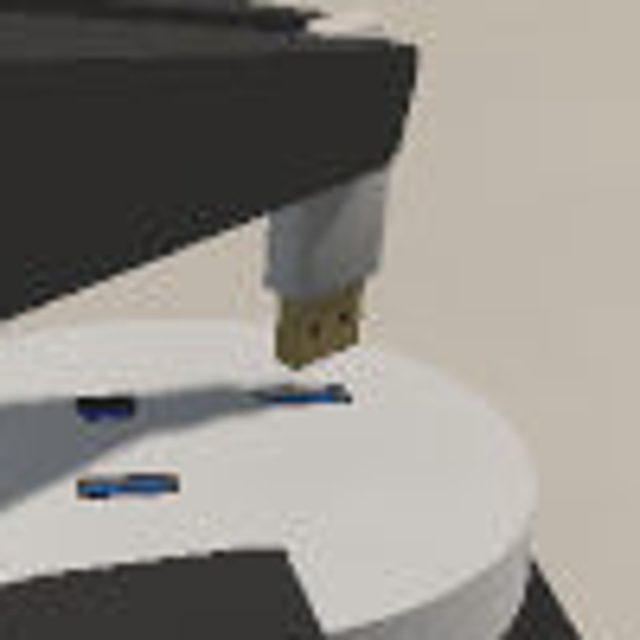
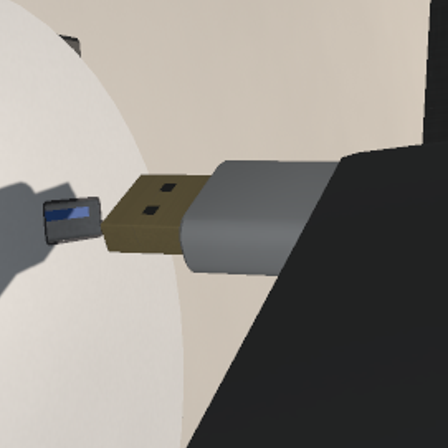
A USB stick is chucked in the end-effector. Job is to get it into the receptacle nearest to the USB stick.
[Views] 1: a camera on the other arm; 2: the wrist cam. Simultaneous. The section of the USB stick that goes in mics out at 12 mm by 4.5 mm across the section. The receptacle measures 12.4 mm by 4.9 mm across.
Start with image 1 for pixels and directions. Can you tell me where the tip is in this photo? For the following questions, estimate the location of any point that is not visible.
(315, 352)
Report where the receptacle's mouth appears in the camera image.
(302, 396)
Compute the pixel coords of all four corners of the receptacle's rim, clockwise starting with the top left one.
(256, 391), (342, 386), (349, 401), (262, 406)
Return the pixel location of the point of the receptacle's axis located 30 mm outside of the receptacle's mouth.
(311, 193)
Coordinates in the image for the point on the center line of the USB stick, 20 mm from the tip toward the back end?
(327, 225)
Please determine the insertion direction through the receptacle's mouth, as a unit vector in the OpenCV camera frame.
[0.00, 0.88, 0.48]
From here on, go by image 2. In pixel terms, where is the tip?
(124, 211)
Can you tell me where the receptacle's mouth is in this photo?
(74, 219)
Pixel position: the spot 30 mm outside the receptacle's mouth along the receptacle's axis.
(284, 193)
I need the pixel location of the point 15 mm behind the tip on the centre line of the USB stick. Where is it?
(228, 214)
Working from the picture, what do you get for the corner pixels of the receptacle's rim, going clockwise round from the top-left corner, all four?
(44, 204), (98, 199), (101, 233), (47, 242)
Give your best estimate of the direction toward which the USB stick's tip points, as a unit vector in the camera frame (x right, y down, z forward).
[-0.97, 0.01, 0.24]
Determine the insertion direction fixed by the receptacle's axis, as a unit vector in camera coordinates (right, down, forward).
[-0.96, 0.14, 0.24]
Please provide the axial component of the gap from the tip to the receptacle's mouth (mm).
7
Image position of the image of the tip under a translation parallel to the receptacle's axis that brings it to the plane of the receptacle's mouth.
(81, 217)
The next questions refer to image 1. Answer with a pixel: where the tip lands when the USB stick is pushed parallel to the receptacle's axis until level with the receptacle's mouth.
(314, 394)
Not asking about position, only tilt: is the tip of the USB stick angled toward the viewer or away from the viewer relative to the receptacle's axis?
Away
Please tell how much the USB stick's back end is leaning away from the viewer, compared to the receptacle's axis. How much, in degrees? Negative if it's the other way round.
-8
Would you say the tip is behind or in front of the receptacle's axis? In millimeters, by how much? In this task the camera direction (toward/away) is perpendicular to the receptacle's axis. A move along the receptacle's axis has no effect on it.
1 mm behind
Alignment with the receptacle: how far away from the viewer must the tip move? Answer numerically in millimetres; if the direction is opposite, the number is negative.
-1
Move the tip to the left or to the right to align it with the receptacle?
Left
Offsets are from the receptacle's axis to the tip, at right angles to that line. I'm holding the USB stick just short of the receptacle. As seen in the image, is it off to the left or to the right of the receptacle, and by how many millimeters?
To the right, 2 mm
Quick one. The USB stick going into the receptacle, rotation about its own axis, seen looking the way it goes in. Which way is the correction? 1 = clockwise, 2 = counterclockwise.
1
